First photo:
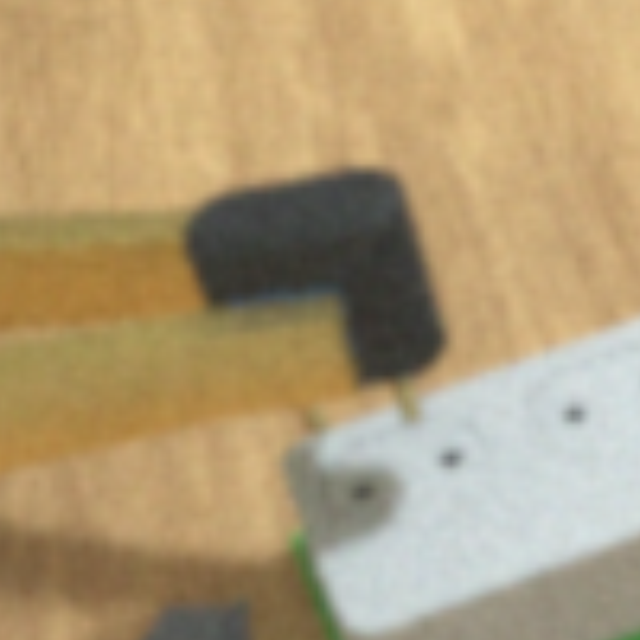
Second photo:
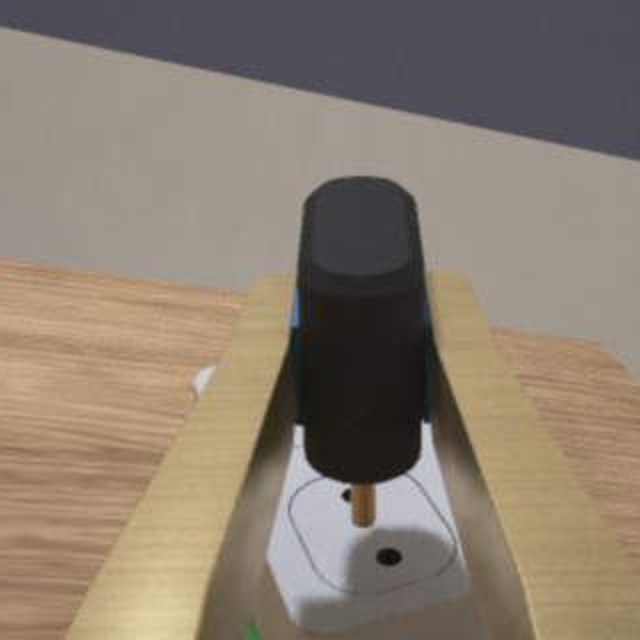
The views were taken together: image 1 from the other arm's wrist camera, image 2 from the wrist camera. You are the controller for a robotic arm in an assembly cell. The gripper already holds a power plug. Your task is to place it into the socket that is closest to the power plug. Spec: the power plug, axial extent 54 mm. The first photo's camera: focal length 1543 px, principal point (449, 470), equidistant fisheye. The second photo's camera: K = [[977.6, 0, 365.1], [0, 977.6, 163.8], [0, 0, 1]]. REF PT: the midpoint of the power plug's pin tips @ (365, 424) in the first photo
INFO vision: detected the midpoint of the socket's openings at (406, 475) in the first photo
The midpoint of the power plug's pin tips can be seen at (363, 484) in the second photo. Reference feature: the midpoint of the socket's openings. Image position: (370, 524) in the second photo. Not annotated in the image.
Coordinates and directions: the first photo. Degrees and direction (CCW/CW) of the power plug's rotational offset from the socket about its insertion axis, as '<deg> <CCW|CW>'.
21 CW

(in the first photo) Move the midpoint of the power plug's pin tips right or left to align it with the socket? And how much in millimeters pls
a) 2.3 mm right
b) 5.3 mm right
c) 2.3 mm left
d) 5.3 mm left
b

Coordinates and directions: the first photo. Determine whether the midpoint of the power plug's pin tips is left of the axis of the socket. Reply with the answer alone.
yes

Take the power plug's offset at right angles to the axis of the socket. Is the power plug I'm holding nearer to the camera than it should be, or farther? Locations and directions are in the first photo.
It's farther than it should be.

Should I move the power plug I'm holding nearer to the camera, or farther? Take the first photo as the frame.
I should move it nearer.

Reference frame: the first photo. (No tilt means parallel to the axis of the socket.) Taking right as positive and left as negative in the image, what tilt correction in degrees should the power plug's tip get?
-3°
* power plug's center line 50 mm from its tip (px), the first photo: (294, 221)
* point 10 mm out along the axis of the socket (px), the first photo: (397, 440)
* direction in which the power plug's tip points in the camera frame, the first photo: [0.22, 0.69, 0.69]
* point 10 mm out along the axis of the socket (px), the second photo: (369, 482)
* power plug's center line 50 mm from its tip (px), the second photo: (360, 243)
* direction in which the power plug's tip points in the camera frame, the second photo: [0.01, 0.92, 0.39]
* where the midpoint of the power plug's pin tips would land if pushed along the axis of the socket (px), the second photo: (363, 545)
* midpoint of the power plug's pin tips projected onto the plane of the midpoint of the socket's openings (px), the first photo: (379, 474)
